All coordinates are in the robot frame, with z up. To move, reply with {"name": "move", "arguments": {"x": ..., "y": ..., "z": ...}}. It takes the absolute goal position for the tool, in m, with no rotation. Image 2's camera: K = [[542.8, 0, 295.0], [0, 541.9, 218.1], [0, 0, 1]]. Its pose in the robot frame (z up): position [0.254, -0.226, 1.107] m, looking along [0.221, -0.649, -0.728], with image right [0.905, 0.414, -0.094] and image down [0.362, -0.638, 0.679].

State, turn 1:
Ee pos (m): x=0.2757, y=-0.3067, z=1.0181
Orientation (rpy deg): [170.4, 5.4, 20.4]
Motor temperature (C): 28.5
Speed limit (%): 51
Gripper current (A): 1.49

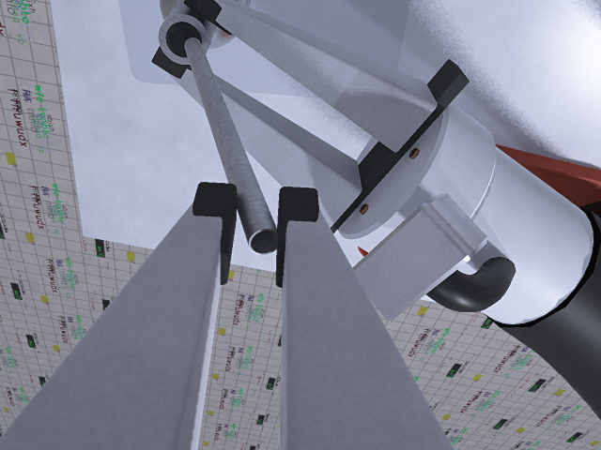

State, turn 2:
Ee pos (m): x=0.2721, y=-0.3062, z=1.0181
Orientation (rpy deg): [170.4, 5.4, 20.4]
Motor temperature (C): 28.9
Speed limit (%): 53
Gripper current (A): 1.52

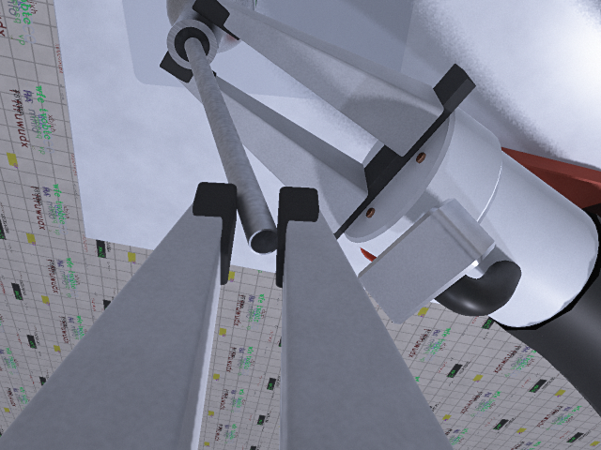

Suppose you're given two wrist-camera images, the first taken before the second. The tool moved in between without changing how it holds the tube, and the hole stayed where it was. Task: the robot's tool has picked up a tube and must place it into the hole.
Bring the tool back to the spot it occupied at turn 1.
{"name": "move", "arguments": {"x": 0.2757, "y": -0.3067, "z": 1.0181}}

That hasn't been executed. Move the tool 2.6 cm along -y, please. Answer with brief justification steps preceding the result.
Now at x=0.2721, y=-0.3062, z=1.0181
Move by x=0.0000, y=-0.0260, z=0.0000
x: 0.2721 + 0.0000 = 0.2721
y: -0.3062 - 0.0260 = -0.3322
z: 1.0181 + 0.0000 = 1.0181
Final answer: {"name": "move", "arguments": {"x": 0.2721, "y": -0.3322, "z": 1.0181}}

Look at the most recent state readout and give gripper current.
1.52 A
